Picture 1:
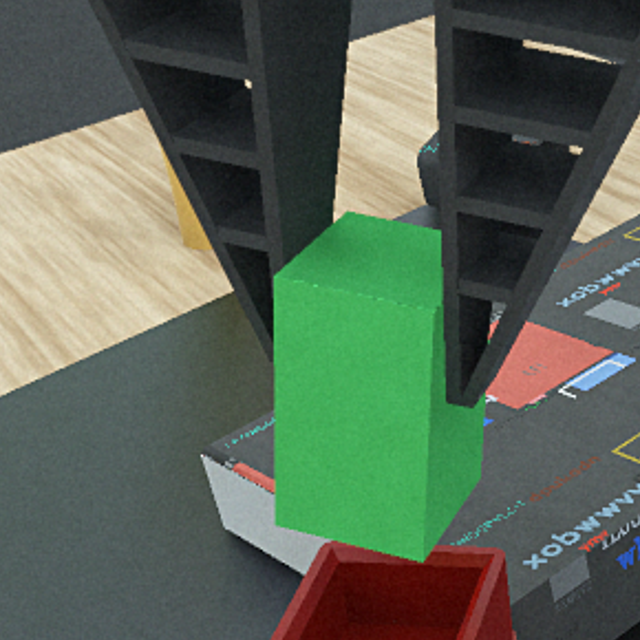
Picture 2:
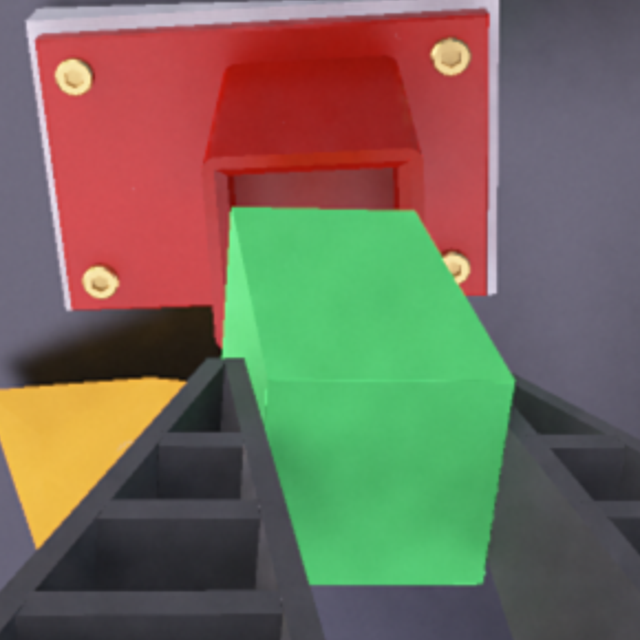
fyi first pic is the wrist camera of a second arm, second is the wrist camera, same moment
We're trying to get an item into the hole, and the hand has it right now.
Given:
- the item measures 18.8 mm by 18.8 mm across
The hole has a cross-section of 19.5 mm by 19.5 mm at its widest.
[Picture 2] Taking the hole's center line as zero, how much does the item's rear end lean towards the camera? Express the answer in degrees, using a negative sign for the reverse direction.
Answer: 1
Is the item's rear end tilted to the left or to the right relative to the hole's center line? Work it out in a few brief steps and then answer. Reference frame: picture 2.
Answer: Tip at [316, 292]
30 mm back along its center line: [370, 459]
If it were straight, that would be at [319, 464]
The difference has a component of 51.7 px to the right
At about 12.48 px/mm, that's 51.7 / 12.48 = 4.1 mm
Its rear end leans asin(4.1 / 30) = 8° that way, so its tip points to the left
Answer: Right
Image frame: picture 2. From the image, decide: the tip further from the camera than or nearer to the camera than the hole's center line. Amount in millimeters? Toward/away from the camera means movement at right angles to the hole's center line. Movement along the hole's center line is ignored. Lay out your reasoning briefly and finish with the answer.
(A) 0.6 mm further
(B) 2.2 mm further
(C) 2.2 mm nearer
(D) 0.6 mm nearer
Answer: Picture 2: tip at [316, 292], hole at [316, 254]
Picture 1: tip at [381, 501], hole at [388, 602]
Let g be the gap along the axis, d the offset away from picture 2's camera, and s the offset to the right in picture 2
s ≈ -0.1 mm
In picture 2 it looks 4.0 mm out along the axis: 0.43 g + 0.9 d = 4.0
In picture 1 it looks 12.3 mm out along the axis: 0.8 g - 0.55 d - 0.23 s = 12.3
Solving: g = 13.9 mm, d = -2.2 mm
Answer: C
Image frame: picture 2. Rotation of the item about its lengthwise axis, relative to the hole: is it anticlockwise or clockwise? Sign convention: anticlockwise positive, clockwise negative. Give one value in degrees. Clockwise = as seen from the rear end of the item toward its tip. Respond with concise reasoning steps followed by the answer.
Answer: Across its tip, its midline runs from [226, 290] to [404, 293]
Matched to the hole, that would run from [226, 301] to [405, 283]
So it's rolled about 7° clockwise
Answer: -7
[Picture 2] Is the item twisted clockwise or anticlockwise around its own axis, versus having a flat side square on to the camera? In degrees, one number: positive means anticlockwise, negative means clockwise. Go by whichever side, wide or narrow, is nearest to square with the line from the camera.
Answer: -21
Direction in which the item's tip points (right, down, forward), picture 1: [-0.11, 0.89, 0.44]
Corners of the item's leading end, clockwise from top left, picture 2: [231, 206], [414, 210], [395, 372], [221, 370]
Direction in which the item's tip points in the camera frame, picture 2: [-0.07, -0.35, 0.93]
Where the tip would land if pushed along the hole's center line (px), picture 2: [315, 237]
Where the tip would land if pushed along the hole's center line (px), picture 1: [393, 592]
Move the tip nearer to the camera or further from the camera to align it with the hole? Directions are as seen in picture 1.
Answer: Nearer
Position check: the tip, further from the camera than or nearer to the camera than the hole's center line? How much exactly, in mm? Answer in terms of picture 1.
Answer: Further, 2.0 mm
